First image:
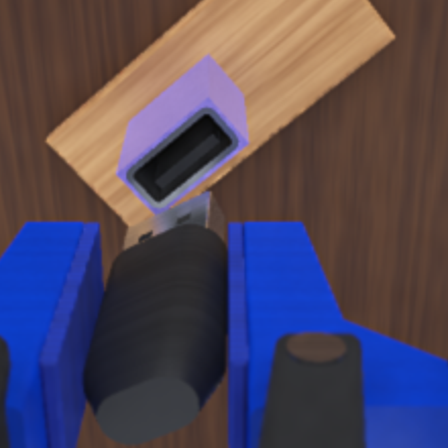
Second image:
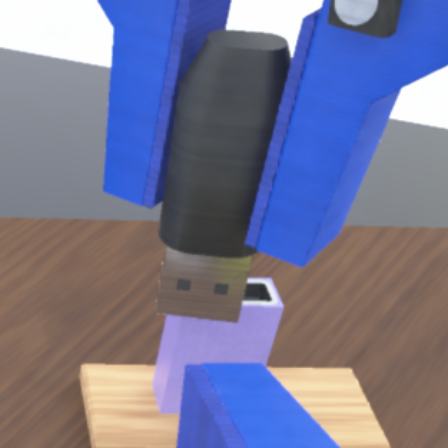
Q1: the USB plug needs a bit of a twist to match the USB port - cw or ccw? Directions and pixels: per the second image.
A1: ccw
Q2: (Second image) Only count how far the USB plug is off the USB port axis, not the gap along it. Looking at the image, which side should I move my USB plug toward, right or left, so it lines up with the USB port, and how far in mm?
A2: Right, 3.8 mm
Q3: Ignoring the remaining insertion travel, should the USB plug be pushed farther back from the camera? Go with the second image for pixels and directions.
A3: Yes.
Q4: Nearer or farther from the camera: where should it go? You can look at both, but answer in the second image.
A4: farther
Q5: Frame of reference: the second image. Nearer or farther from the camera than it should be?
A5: nearer
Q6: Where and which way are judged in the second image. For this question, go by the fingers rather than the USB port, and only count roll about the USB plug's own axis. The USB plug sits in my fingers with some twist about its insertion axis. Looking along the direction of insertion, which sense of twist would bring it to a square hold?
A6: Clockwise
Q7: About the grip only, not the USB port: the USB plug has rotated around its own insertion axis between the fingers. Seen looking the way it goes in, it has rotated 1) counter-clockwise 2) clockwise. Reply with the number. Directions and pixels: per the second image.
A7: 1
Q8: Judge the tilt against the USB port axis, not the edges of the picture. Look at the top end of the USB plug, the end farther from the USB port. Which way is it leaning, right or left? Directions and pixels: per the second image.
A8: Left
